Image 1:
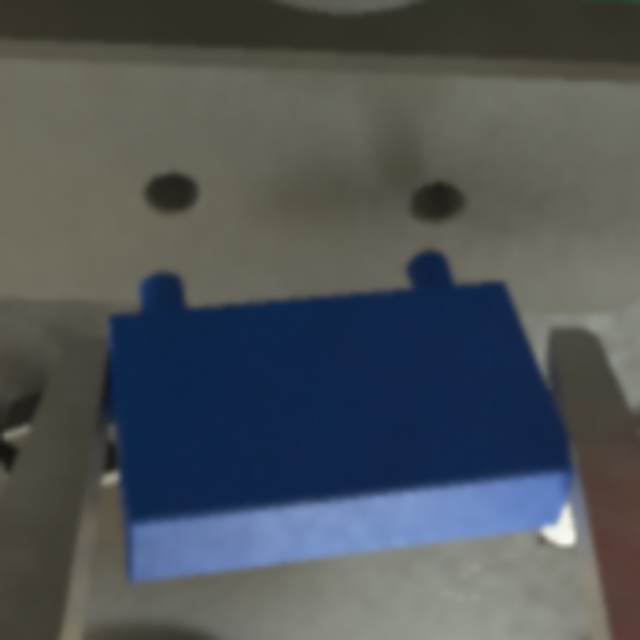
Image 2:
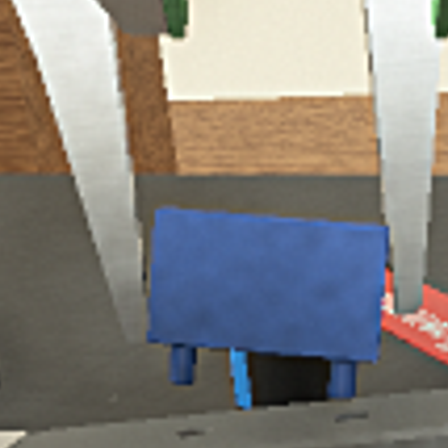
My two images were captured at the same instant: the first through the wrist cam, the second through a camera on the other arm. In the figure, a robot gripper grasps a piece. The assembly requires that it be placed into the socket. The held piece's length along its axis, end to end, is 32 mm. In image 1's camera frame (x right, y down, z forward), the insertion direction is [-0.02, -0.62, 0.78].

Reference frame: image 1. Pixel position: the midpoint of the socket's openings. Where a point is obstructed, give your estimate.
(306, 199)
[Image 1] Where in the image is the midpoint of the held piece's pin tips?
(296, 272)
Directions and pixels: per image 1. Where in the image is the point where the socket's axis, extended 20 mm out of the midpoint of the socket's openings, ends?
(305, 336)
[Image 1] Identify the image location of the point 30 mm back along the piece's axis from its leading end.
(352, 505)
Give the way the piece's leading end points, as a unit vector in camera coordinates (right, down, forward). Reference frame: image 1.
[-0.20, -0.61, 0.76]
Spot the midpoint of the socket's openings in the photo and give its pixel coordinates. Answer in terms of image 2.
(272, 424)
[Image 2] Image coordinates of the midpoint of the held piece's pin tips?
(261, 390)
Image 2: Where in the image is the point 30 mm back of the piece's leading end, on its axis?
(273, 230)
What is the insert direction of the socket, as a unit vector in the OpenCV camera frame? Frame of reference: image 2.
[0.11, 0.98, 0.17]
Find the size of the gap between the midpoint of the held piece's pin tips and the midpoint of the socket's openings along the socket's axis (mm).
7.3 mm
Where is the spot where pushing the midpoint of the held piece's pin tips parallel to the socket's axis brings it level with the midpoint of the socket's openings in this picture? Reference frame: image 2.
(265, 429)
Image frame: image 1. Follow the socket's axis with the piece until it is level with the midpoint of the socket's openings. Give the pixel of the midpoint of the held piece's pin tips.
(296, 225)
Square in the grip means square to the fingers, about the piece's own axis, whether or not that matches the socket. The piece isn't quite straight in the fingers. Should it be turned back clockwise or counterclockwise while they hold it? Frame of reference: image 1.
It should be turned back counterclockwise, 6.4 degrees.
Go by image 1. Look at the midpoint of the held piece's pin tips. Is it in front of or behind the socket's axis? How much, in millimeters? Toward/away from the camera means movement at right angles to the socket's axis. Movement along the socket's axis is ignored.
behind, 4.2 mm
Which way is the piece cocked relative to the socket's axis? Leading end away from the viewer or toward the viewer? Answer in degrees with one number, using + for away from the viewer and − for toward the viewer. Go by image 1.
0.0
